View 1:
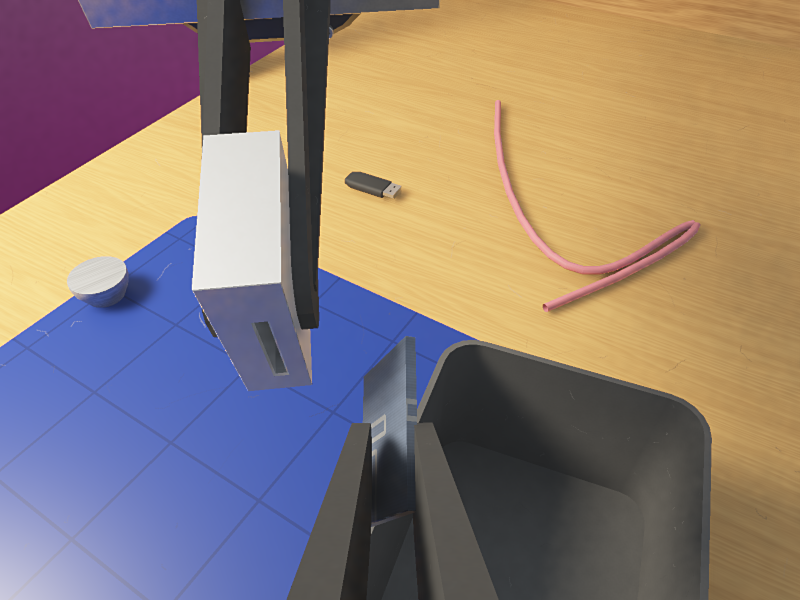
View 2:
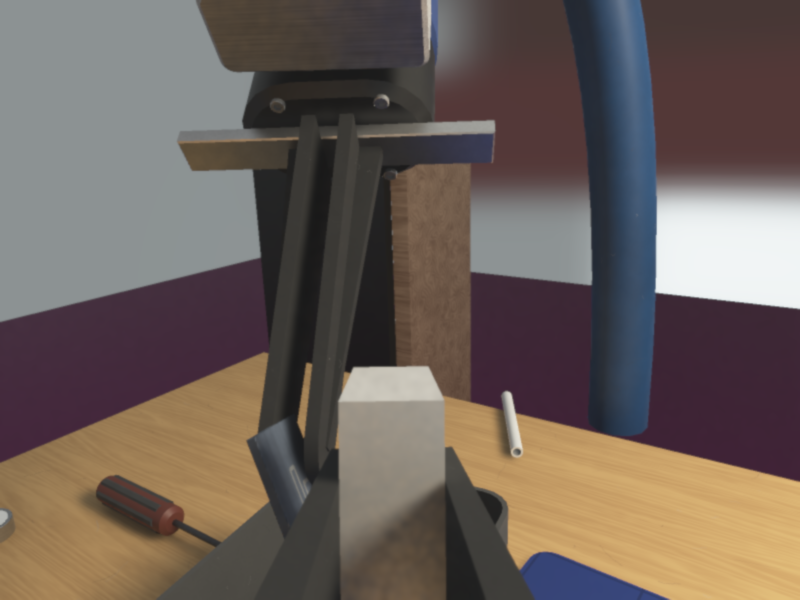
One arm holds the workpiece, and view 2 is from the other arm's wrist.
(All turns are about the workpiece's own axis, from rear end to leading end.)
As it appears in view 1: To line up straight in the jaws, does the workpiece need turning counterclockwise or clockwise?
Counterclockwise
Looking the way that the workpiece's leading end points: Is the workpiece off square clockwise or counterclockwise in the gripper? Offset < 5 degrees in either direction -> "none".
Clockwise
